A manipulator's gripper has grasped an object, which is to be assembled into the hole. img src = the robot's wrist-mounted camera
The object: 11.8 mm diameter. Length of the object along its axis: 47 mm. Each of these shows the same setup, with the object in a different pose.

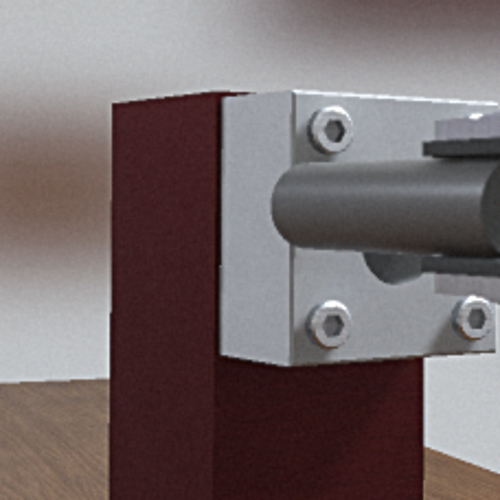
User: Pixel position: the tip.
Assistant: [309, 205]
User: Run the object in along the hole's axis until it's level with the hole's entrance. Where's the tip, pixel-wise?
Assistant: [299, 205]
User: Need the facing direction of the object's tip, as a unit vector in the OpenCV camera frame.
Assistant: [-0.63, 0.00, 0.78]

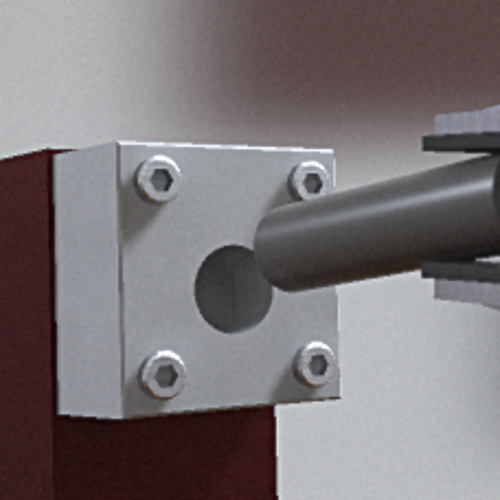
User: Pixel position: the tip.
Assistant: [290, 249]
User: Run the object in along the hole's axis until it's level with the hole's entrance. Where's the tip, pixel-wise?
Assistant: [223, 255]
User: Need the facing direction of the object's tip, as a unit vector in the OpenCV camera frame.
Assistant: [-0.69, 0.15, 0.71]

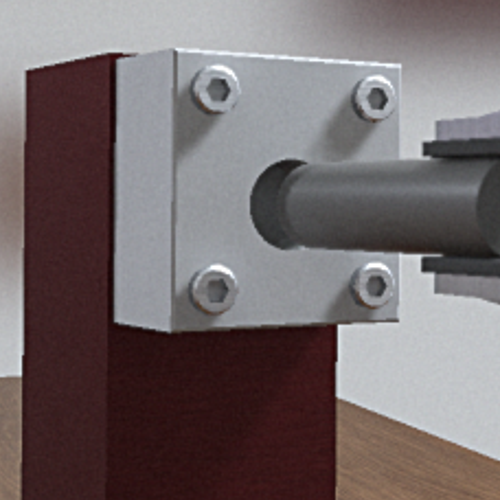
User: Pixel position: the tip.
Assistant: [315, 205]
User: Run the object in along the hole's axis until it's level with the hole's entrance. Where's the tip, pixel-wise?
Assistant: [291, 205]
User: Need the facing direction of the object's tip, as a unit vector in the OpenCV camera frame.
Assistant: [-0.60, 0.00, 0.80]

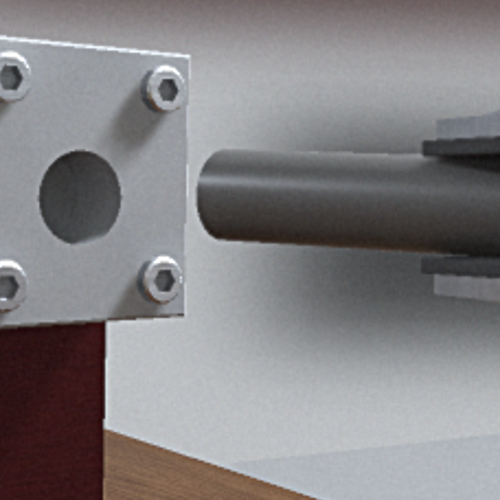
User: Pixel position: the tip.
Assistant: [225, 194]
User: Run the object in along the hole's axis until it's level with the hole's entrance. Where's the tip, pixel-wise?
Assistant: [113, 191]
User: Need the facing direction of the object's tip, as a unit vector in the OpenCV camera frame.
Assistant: [-0.90, -0.04, 0.43]

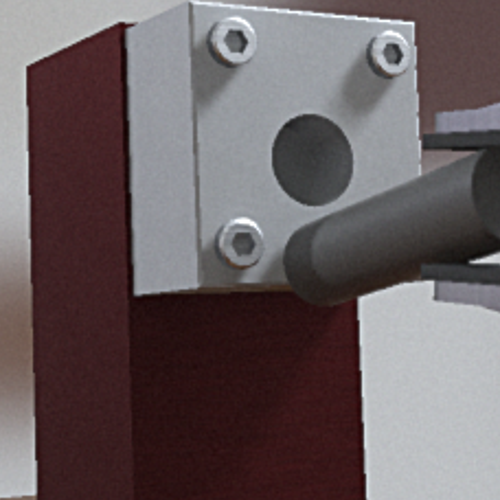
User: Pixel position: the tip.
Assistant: [322, 263]
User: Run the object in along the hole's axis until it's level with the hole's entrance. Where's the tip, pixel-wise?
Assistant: [317, 264]
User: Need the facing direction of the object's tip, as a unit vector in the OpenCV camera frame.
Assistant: [-0.57, 0.20, 0.79]

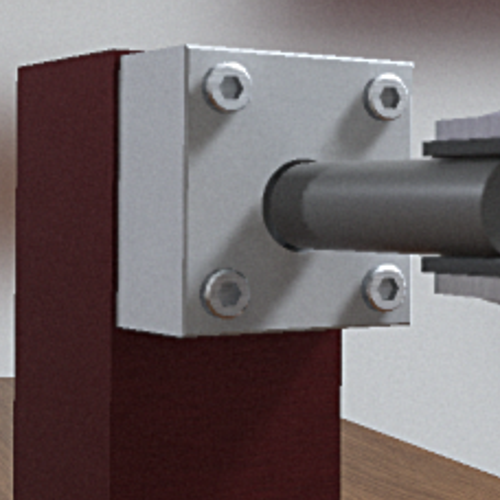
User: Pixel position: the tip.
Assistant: [309, 205]
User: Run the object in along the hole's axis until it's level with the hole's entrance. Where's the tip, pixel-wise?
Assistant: [303, 205]
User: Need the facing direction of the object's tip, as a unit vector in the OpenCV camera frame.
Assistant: [-0.63, 0.00, 0.78]

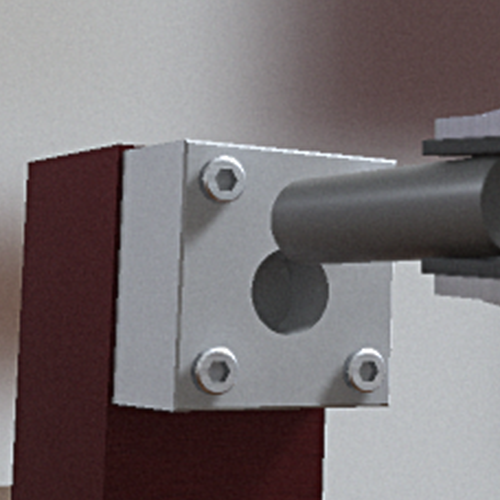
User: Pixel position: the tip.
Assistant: [309, 221]
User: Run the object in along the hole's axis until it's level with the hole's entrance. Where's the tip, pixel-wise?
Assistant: [252, 226]
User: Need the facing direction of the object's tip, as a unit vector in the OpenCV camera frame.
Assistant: [-0.63, 0.05, 0.78]

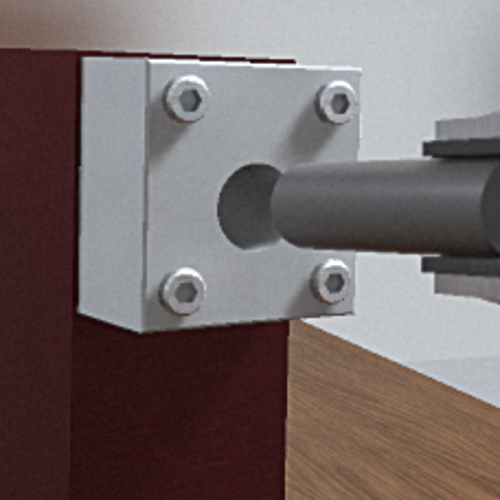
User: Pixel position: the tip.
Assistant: [309, 205]
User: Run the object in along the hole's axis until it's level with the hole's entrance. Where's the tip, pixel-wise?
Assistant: [245, 195]
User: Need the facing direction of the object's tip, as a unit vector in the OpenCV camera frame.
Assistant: [-0.63, 0.00, 0.78]
